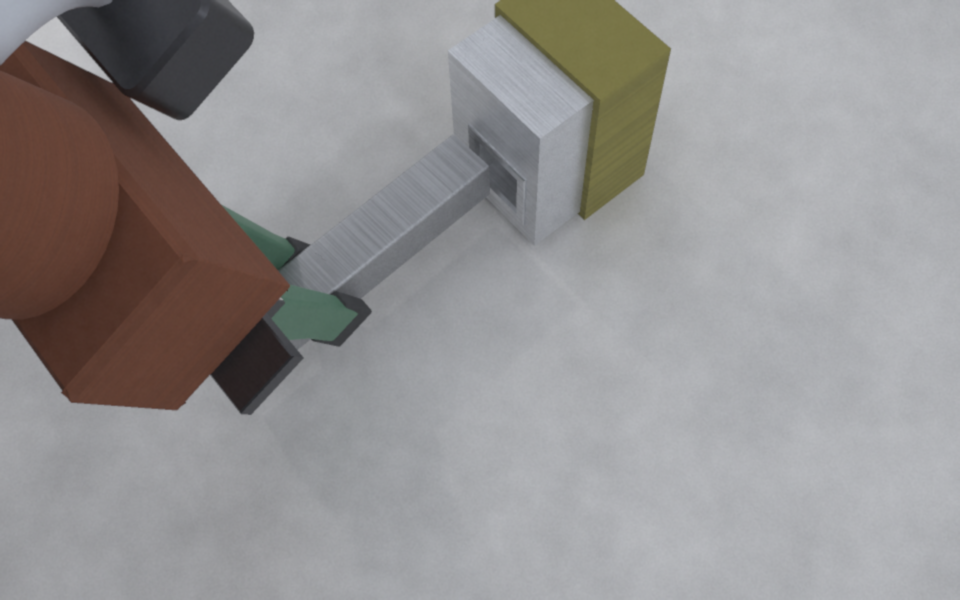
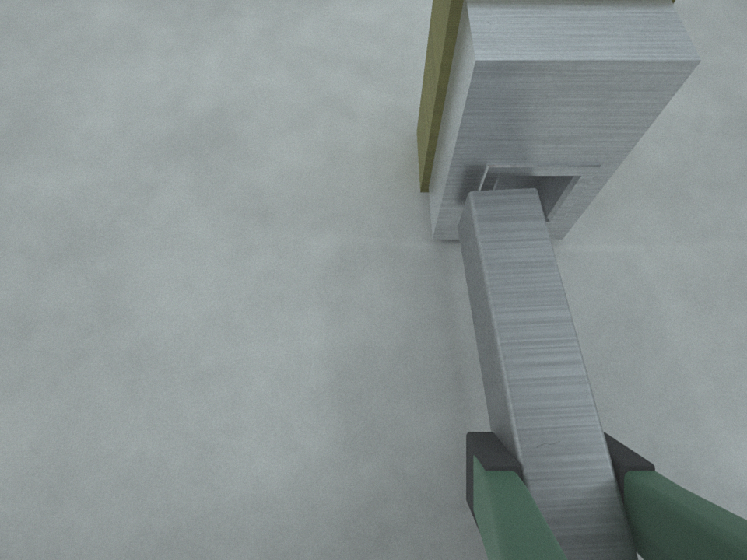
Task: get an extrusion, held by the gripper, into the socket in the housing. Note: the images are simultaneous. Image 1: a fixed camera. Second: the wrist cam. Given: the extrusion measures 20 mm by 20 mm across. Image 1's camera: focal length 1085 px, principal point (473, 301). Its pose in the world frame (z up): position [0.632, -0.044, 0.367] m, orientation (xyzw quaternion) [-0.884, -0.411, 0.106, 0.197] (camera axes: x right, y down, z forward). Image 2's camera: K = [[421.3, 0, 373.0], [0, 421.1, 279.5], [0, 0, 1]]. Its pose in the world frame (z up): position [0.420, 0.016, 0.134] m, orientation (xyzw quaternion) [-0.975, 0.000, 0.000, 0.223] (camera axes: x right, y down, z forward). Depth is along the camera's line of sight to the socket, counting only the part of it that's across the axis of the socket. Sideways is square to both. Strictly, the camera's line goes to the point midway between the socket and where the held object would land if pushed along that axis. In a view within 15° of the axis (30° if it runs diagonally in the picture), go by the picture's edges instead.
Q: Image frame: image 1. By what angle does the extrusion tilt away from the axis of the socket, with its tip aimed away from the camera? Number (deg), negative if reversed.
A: 1
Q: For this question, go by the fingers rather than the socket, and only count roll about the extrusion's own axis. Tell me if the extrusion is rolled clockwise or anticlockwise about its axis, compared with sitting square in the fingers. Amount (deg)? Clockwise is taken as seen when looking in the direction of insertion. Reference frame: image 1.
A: 0°
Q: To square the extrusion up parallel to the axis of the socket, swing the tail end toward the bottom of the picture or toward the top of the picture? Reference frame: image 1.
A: Up
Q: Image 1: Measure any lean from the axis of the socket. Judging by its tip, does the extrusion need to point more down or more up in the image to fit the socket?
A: down
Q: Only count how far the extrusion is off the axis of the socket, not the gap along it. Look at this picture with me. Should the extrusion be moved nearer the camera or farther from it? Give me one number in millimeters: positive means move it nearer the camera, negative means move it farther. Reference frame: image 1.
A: +4.7 mm
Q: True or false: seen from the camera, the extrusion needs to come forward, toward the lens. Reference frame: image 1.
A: True
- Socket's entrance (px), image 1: (495, 176)
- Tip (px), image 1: (471, 164)
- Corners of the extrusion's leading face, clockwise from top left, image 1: (451, 132), (489, 166), (490, 195), (454, 163)
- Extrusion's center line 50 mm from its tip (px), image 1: (368, 246)
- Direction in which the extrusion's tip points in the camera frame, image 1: [0.73, -0.62, 0.28]
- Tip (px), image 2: (494, 210)
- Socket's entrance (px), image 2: (526, 200)
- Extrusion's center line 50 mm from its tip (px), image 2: (529, 373)
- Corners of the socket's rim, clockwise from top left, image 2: (501, 178), (575, 178), (547, 220), (483, 220)
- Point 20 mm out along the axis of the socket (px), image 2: (537, 257)
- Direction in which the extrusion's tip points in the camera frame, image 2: [-0.05, -0.90, 0.43]
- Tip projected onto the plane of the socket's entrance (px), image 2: (493, 201)
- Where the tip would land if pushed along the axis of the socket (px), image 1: (478, 159)
